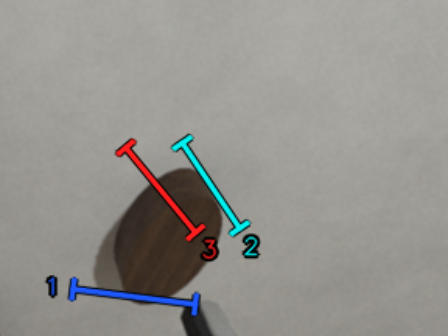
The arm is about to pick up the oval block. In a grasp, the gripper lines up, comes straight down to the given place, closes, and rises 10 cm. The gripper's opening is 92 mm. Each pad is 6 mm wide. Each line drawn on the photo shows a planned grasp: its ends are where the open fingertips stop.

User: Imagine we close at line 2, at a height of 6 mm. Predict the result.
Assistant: A finger catches its edge, and pushes it aside.
